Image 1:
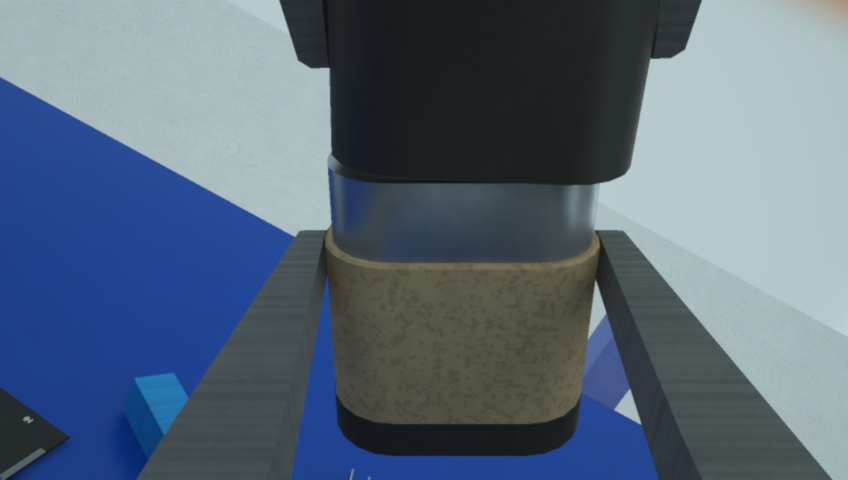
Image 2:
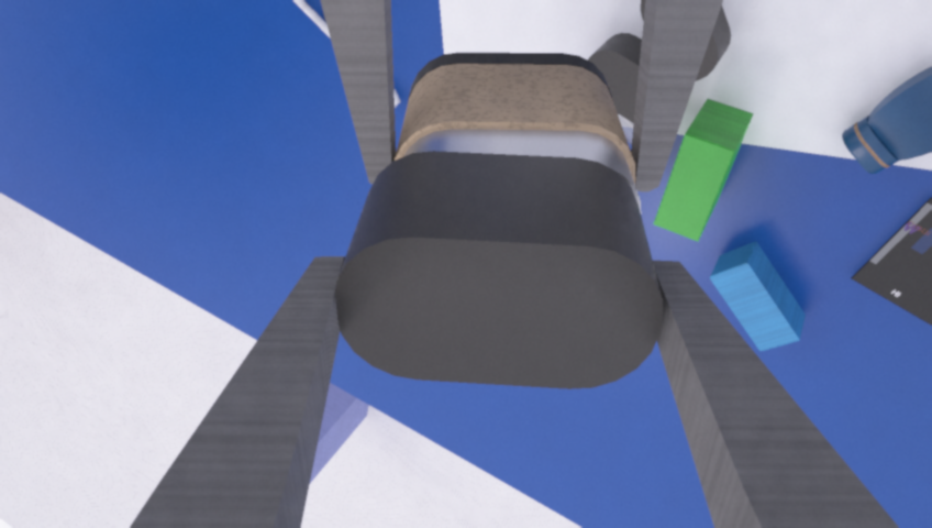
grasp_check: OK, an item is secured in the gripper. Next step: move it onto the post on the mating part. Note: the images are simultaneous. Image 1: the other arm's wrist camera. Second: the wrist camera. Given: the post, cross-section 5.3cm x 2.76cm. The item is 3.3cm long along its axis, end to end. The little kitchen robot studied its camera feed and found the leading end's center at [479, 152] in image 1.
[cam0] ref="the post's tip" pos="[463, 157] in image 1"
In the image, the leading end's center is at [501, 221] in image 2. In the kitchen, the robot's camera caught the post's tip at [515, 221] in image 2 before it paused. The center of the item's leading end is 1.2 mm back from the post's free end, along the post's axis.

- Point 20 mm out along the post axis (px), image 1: [466, 53]
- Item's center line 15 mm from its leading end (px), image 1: [485, 74]
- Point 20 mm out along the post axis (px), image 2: [518, 275]
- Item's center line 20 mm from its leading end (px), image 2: [498, 276]
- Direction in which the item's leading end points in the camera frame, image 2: [0.07, -0.56, 0.83]
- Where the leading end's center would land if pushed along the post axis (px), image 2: [501, 218]
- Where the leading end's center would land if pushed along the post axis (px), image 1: [478, 158]
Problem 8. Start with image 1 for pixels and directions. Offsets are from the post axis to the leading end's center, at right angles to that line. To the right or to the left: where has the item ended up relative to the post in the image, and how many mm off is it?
To the right, 3.0 mm
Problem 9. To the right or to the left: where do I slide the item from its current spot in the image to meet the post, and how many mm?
To the left, 3.0 mm
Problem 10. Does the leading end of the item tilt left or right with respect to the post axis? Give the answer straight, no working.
Left
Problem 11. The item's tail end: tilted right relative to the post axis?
Yes
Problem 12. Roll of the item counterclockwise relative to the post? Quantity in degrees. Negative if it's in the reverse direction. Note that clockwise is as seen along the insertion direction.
-1
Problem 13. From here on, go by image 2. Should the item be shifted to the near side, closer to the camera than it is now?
No
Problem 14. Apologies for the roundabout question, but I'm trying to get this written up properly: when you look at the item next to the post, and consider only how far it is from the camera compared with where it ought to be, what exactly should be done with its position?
Move it farther from the camera
